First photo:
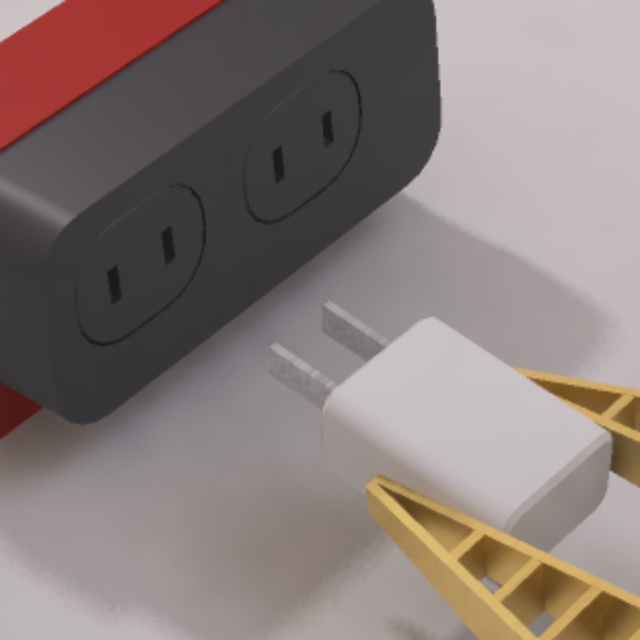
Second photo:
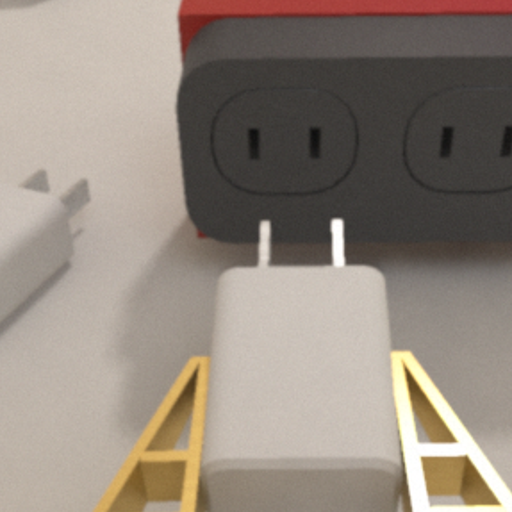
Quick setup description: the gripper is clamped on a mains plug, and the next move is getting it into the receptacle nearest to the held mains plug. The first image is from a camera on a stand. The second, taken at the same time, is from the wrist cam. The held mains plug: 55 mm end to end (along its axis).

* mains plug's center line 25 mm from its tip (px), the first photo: [413, 413]
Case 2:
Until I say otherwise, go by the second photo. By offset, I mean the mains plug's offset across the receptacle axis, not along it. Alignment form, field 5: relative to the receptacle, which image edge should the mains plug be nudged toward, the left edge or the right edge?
Left edge
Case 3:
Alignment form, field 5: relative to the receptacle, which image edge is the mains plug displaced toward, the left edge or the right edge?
Right edge
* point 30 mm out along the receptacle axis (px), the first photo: [276, 335]
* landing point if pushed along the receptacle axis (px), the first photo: [154, 261]
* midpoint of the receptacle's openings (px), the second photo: [284, 143]
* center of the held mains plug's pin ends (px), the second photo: [301, 233]
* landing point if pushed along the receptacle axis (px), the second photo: [298, 148]
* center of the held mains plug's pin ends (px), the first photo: [296, 335]
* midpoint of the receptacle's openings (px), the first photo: [141, 265]
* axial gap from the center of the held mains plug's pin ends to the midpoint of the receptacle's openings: 3.17 cm
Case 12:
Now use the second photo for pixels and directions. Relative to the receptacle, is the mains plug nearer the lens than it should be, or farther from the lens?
Farther
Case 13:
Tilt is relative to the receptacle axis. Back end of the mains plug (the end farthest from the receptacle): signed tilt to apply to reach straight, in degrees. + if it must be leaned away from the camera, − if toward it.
-8°
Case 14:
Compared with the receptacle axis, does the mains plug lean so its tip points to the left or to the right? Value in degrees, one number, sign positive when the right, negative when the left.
1
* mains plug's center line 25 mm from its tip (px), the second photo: [301, 336]
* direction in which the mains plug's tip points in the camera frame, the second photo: [0.01, -0.75, 0.67]
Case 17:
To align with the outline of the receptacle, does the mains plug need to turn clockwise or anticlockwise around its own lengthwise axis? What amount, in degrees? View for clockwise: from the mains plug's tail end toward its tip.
clockwise, 1 degree
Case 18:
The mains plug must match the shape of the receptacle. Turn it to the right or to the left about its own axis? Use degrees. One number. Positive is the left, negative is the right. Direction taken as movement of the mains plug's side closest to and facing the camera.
-1
